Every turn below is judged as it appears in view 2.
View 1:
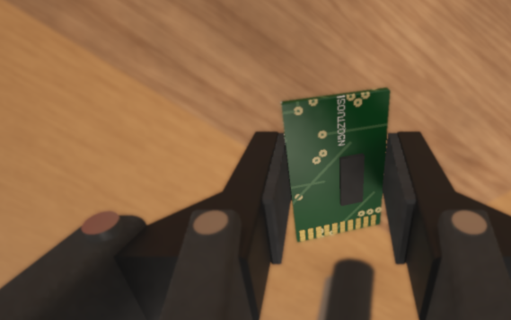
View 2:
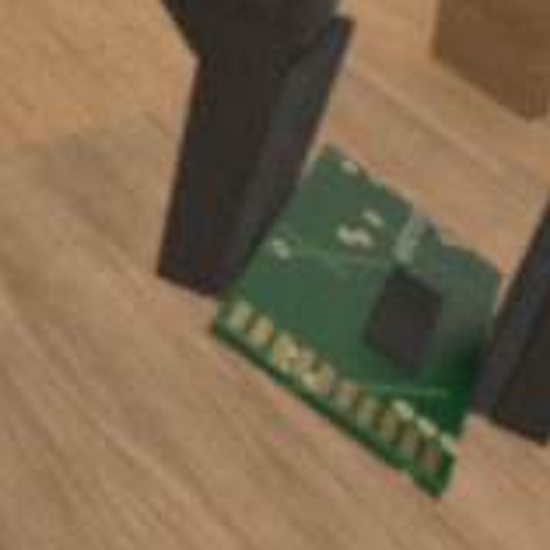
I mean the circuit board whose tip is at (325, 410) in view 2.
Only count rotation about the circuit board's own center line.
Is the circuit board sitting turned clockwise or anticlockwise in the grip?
clockwise
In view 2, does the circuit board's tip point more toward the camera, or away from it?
toward
